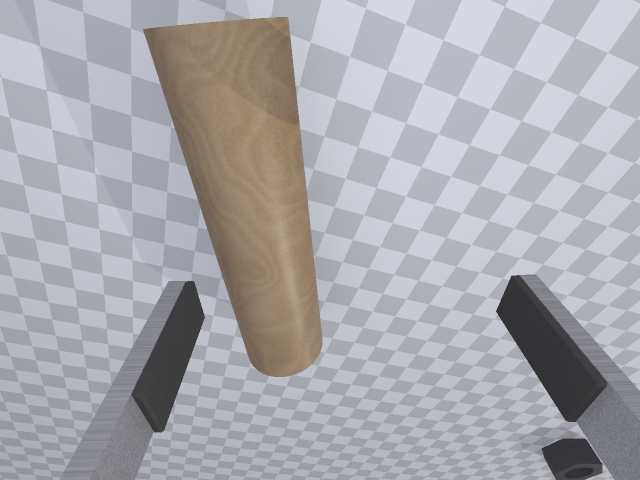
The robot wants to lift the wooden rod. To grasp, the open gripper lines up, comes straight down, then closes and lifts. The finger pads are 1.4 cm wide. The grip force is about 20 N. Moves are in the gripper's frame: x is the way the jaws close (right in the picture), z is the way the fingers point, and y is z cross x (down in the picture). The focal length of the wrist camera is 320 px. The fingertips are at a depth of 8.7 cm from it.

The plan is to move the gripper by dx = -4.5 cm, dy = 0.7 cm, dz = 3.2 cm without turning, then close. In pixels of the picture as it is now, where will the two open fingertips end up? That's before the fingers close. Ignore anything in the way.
(104, 252) and (331, 248)

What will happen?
It's held firmly, and lifts cleanly.
